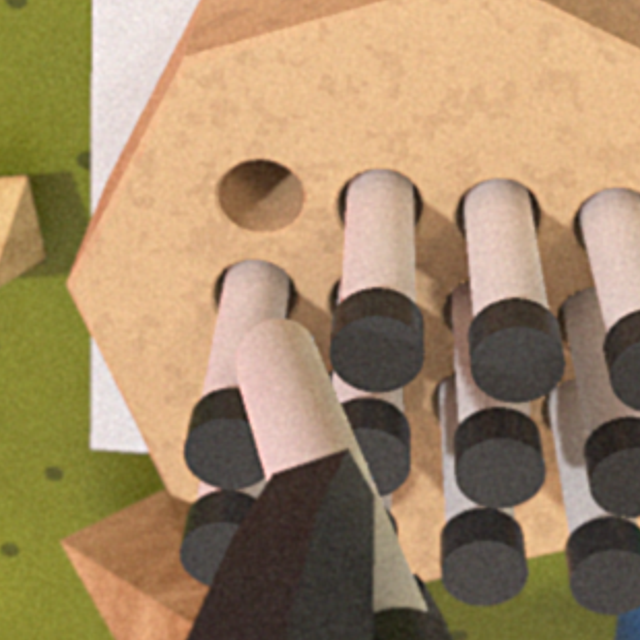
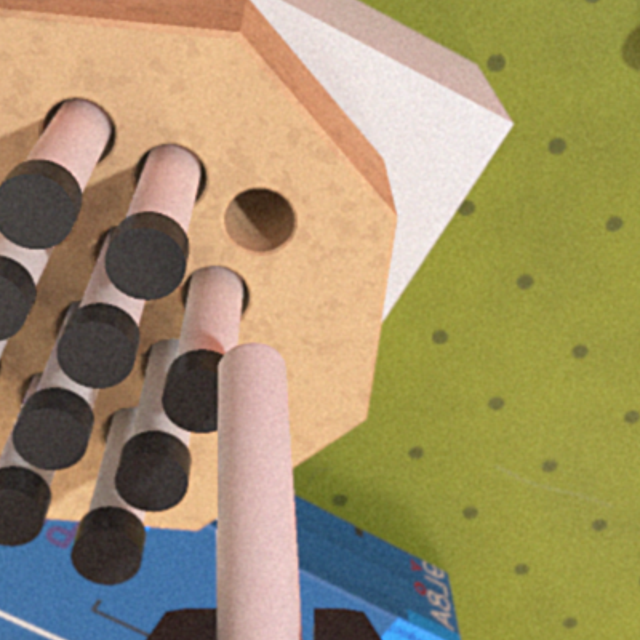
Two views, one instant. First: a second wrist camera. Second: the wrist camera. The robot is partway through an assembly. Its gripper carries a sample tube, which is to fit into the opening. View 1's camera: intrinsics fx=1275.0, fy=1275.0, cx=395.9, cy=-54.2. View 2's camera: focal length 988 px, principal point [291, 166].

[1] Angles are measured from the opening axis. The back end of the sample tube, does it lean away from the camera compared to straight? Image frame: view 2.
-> Yes

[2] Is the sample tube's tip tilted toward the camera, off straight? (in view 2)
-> Yes.

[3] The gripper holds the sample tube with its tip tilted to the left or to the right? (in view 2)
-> The tip is tilted to the left.

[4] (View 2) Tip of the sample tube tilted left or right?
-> Left

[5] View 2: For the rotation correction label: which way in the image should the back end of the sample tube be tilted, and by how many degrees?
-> Left, 4.2°

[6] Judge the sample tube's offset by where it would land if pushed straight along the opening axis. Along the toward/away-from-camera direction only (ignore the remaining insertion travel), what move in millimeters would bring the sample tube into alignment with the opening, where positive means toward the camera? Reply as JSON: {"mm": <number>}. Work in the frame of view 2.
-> {"mm": 5}
